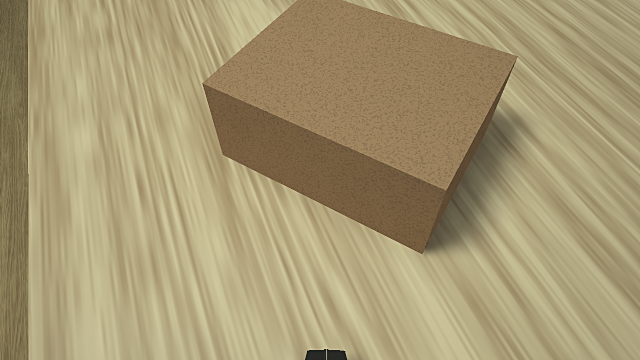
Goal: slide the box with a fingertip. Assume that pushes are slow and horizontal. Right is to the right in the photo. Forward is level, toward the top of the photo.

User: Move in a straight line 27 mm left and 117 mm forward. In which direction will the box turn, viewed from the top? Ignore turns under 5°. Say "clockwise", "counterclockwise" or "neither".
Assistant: clockwise

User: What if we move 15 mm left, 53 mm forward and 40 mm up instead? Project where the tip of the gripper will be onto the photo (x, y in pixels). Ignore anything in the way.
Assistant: (279, 155)
